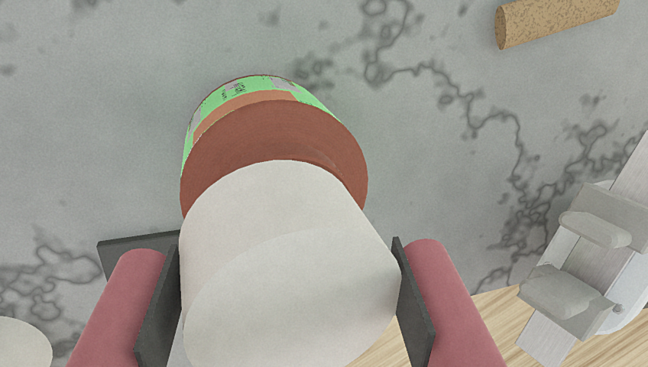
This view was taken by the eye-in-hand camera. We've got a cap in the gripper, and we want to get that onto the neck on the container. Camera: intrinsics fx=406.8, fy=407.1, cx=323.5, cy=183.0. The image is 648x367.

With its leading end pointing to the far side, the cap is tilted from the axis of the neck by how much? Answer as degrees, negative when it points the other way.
-7

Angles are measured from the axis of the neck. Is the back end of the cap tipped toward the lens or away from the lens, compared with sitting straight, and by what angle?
Away from the lens, 7°

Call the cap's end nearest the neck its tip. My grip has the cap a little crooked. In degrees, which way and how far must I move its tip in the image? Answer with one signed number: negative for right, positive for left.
-2°

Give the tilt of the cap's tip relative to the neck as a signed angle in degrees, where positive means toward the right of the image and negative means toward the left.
-2°

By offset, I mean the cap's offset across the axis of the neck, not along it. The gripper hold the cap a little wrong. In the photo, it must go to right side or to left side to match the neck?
Right side

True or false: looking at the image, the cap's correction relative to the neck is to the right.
True

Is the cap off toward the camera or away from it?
toward

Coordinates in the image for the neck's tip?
(289, 222)

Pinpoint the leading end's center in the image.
(272, 238)

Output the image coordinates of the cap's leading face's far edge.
(292, 296)

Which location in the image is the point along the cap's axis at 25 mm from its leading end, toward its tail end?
(296, 306)

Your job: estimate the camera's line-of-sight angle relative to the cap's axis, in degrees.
40 deg

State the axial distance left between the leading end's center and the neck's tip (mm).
14.3 mm

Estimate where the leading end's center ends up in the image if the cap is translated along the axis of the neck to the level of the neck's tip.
(265, 213)

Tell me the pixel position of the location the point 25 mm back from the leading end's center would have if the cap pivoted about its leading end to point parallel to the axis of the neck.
(289, 298)

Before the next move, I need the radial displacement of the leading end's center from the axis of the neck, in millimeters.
8.2 mm
